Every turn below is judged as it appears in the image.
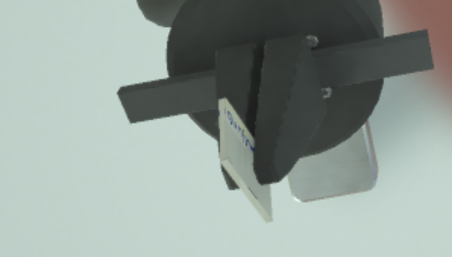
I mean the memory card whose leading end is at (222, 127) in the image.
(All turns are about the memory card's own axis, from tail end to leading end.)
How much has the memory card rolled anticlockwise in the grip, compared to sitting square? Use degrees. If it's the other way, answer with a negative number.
6
